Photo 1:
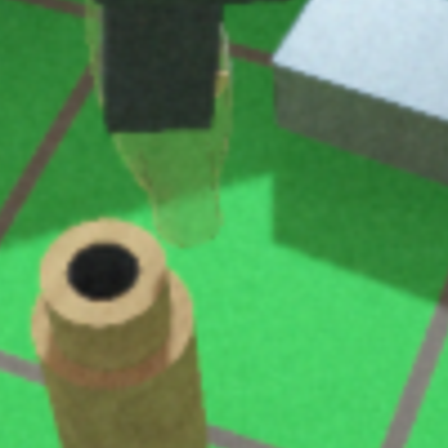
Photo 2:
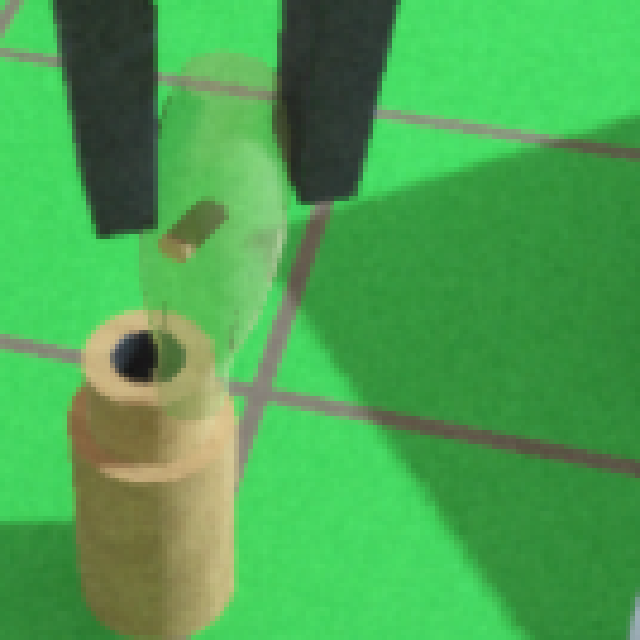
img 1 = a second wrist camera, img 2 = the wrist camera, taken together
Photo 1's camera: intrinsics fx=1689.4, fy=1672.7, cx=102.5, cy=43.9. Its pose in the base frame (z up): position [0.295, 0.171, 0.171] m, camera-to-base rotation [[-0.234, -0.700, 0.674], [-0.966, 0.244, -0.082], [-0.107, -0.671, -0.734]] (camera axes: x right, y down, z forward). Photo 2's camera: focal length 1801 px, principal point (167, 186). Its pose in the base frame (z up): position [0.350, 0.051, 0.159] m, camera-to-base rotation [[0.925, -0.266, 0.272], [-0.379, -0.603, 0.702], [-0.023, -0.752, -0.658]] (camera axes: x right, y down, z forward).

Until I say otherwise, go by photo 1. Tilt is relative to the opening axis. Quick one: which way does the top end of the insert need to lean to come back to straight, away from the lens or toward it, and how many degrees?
Toward the lens, 7°

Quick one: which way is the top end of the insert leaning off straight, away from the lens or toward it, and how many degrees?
Away from the lens, 7°

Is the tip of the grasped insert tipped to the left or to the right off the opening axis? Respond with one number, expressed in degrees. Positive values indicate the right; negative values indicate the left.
2

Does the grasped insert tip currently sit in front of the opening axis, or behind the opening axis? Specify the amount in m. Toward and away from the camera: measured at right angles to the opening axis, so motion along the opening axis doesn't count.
0.002 m behind
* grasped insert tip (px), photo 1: (189, 224)
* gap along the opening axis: 0.003 m
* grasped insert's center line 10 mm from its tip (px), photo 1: (176, 152)
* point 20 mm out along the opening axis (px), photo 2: (141, 200)
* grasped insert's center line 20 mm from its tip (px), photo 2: (211, 225)
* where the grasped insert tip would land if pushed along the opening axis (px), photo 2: (189, 422)
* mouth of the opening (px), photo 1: (103, 271)
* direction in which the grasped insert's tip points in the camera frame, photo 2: [-0.08, 0.79, 0.61]
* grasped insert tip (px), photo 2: (189, 396)

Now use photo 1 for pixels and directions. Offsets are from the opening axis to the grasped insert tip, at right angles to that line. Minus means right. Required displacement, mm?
9 mm

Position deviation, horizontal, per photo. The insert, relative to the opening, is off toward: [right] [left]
Right
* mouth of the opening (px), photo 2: (148, 357)
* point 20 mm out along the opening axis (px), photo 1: (79, 144)
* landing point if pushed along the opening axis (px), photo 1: (191, 244)

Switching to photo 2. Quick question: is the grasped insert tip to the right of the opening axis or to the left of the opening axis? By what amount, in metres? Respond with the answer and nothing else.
0.004 m right

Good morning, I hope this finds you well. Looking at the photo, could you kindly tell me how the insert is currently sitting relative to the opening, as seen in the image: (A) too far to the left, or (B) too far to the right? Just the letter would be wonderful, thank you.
B
